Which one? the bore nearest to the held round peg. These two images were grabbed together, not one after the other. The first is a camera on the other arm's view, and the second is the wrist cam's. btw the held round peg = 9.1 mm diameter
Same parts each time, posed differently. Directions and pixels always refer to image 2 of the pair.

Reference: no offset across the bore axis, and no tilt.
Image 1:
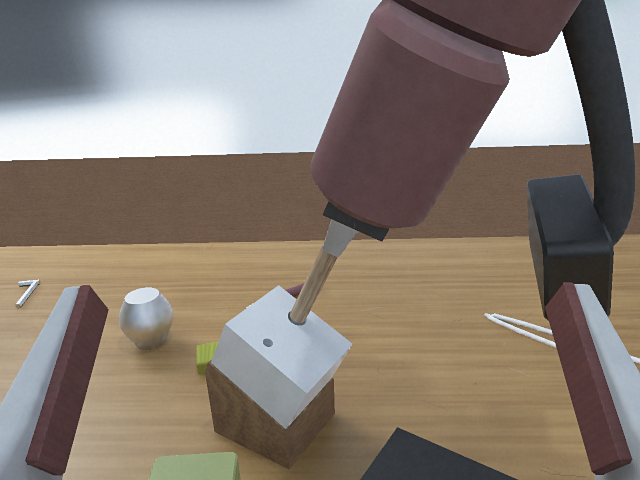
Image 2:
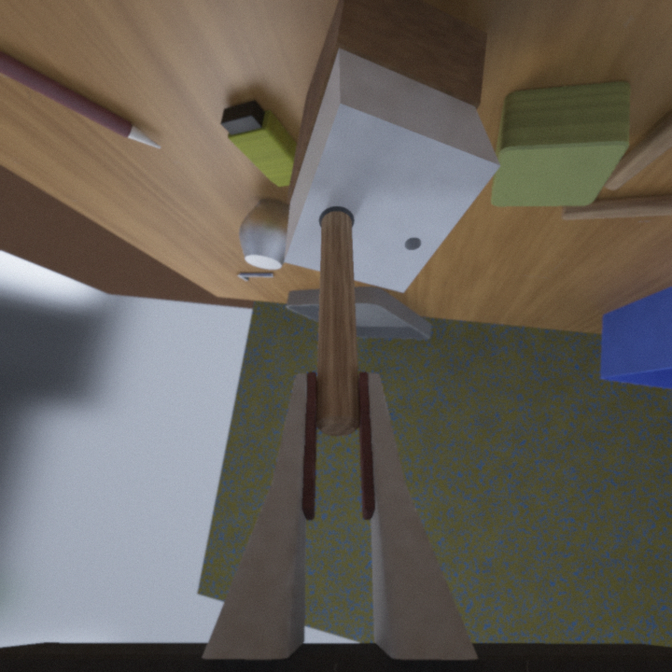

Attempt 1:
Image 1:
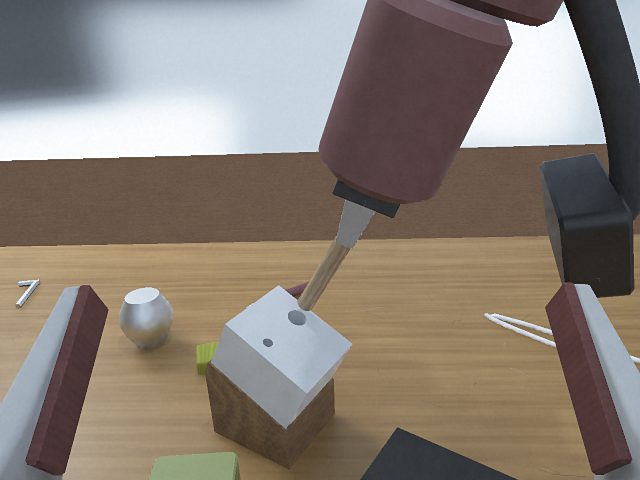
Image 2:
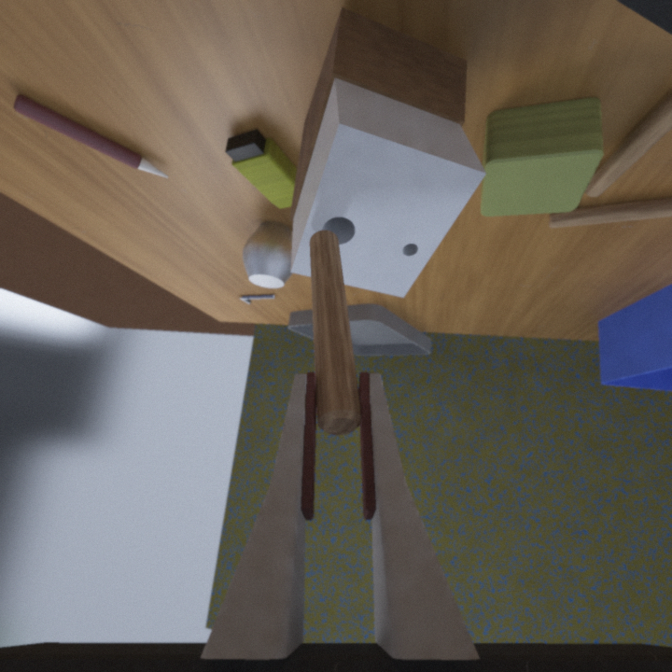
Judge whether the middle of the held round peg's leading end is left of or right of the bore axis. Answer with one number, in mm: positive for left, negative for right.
+4.9
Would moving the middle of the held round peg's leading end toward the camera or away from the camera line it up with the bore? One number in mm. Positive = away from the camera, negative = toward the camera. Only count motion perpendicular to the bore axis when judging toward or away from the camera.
+0.9
